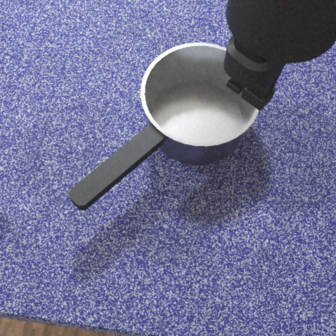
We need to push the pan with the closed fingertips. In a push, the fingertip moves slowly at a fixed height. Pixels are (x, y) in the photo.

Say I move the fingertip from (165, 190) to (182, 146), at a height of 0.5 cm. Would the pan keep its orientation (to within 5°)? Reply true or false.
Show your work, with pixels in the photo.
In the photo, it goes mostly up.
The center of mass is at (193, 114). Projected to the push's height, it's at (192, 123).
The push's line passes through the center of mass.
Pushing up, through the center of mass, slides it with almost no turn.
Answer: true
